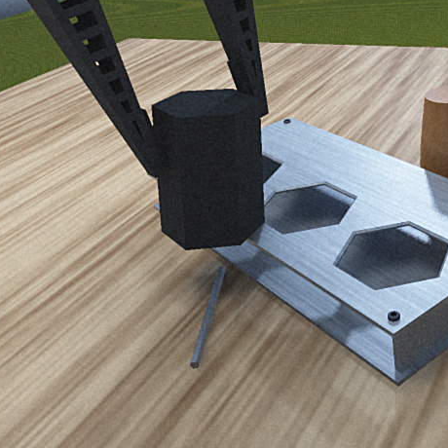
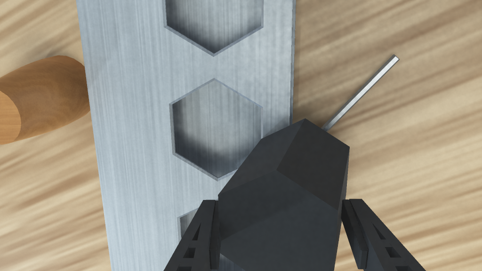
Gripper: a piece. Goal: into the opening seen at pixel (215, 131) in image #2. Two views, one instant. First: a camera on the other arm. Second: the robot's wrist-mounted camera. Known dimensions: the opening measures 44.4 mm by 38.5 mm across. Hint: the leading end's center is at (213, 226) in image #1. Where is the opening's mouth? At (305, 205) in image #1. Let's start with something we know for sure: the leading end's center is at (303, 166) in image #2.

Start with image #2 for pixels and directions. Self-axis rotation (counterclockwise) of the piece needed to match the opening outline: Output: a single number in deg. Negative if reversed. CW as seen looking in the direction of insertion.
0
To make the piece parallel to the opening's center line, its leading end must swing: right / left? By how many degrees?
left, 6°
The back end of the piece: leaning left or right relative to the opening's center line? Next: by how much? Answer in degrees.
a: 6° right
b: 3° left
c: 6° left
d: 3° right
c
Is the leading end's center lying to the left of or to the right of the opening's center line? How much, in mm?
right, 39.5 mm
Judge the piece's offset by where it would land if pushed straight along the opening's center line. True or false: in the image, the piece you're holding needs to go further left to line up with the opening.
True
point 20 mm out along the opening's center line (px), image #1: (299, 164)
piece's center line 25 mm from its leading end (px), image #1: (210, 170)
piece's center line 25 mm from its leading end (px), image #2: (292, 192)
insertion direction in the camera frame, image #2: [0.19, -0.32, 0.93]
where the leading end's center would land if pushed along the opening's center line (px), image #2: (303, 164)
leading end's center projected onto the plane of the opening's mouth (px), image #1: (214, 231)
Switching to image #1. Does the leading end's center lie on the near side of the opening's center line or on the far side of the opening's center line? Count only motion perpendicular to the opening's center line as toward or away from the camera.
near side
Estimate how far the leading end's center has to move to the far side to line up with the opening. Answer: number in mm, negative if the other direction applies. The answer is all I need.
+7.4
